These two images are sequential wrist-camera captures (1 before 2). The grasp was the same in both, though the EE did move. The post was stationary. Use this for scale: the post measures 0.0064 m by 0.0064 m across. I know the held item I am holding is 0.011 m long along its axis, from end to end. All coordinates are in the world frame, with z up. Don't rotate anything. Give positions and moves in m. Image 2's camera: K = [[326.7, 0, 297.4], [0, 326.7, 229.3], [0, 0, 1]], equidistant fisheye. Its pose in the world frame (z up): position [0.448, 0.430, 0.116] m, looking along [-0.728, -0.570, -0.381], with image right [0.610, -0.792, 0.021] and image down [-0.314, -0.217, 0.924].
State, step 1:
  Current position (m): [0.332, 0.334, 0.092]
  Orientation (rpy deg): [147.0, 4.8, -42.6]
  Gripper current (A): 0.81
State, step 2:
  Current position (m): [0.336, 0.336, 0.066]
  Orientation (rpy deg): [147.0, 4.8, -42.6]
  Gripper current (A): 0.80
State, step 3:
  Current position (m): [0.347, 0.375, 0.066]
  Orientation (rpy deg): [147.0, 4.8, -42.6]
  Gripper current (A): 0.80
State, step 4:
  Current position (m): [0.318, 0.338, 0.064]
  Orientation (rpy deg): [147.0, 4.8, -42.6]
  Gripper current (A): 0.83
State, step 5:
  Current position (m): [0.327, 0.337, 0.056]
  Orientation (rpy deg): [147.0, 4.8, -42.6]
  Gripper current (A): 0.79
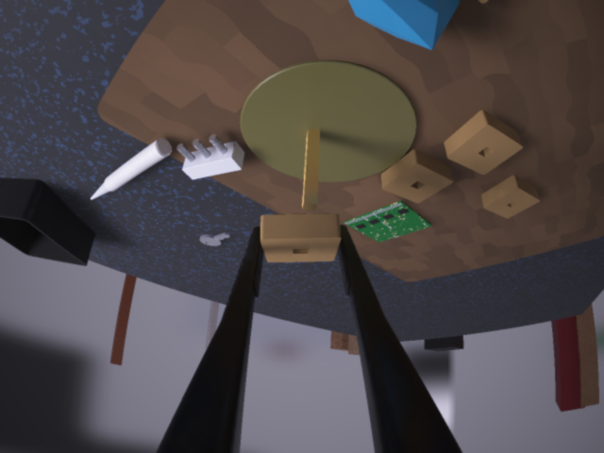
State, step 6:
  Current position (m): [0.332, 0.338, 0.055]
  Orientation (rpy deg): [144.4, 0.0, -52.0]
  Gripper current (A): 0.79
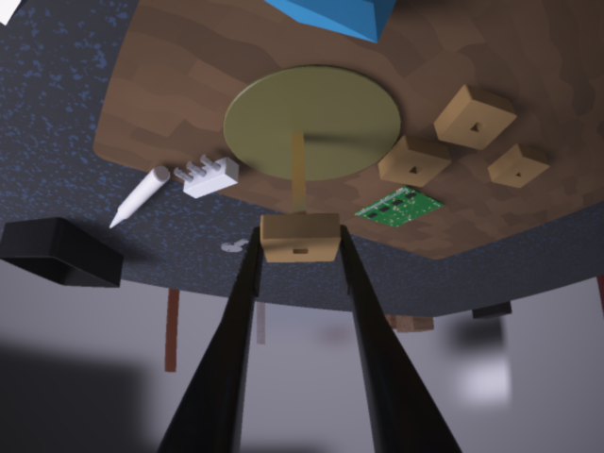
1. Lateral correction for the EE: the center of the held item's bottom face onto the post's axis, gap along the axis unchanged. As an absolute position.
[0.332, 0.338, 0.055]
